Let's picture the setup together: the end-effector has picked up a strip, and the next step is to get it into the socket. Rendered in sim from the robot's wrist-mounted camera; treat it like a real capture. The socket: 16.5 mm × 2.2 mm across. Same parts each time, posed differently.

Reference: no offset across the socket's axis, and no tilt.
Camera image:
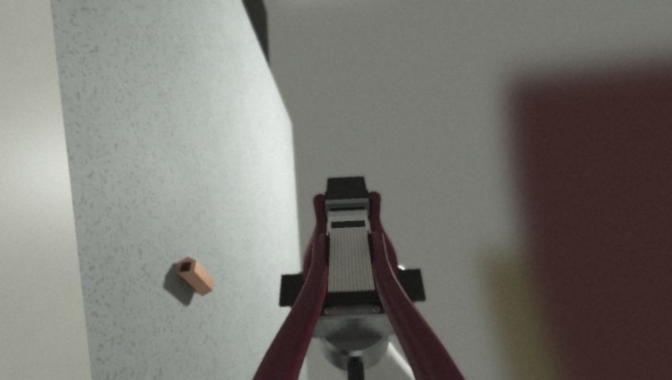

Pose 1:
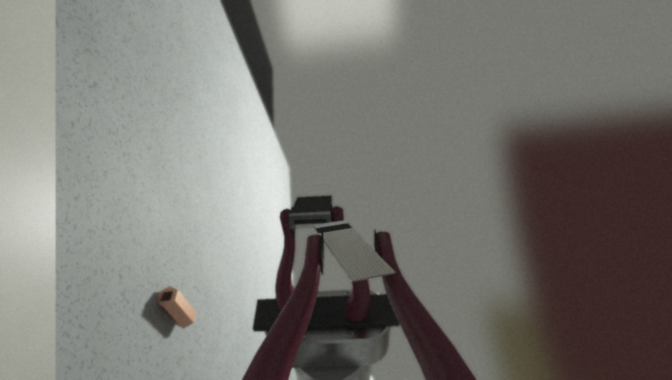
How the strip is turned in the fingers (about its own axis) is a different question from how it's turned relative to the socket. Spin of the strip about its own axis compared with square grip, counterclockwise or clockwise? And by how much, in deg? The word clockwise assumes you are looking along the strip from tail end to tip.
0°

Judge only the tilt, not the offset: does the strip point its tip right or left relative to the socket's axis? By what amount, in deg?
left, 17°

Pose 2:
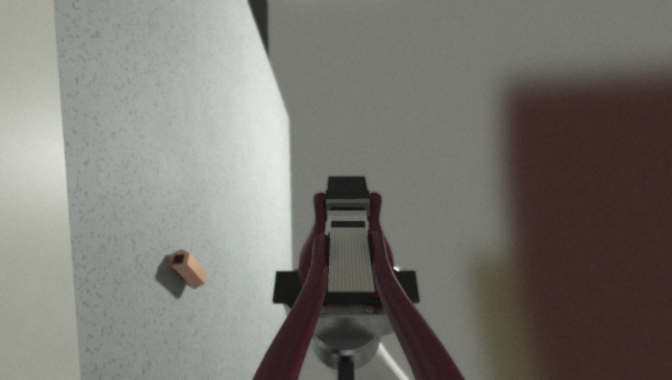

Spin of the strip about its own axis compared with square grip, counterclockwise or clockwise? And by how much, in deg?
clockwise, 3°

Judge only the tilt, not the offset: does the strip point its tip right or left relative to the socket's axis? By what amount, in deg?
0°

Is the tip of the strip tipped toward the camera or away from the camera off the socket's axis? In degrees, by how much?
0°

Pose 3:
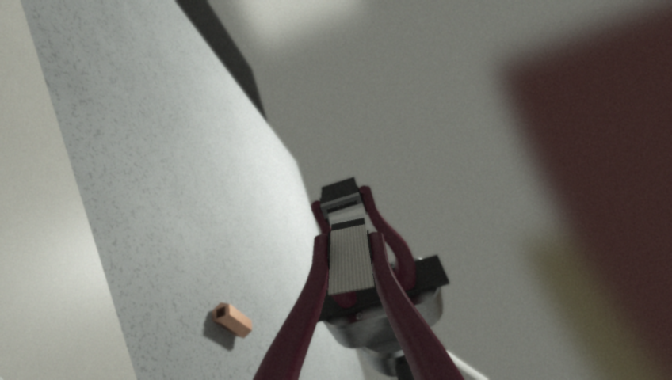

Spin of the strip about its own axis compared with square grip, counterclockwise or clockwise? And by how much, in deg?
counterclockwise, 10°

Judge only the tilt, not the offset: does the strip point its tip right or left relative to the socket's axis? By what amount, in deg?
right, 3°

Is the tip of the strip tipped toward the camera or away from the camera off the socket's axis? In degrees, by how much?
toward, 5°

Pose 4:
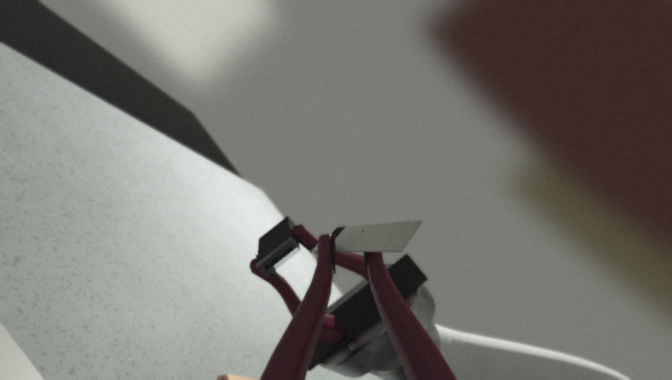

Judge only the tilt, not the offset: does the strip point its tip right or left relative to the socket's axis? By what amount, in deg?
left, 30°

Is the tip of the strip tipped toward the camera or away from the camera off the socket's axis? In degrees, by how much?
away, 17°

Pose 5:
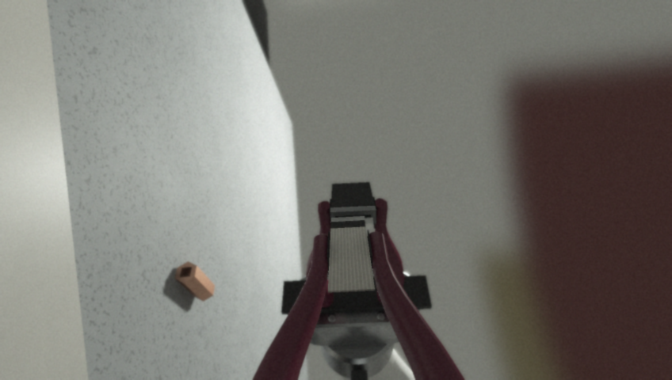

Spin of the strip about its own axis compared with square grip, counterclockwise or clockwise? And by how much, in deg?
counterclockwise, 1°

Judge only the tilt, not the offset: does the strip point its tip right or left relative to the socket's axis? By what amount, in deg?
0°

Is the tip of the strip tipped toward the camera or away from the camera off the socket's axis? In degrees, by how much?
0°

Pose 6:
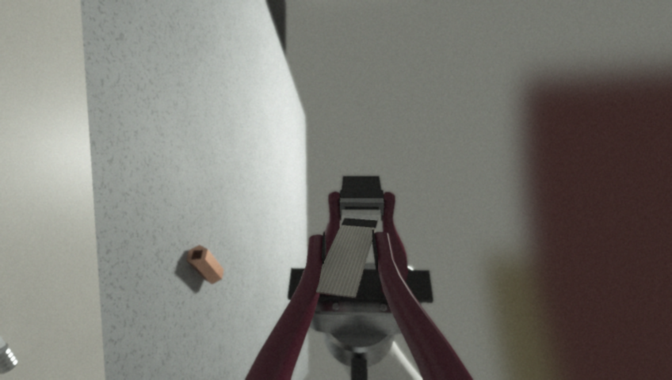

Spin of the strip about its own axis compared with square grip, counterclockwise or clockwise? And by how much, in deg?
0°

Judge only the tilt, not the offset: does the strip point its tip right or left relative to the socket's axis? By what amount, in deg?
right, 12°

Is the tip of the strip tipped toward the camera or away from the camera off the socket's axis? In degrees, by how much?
toward, 3°
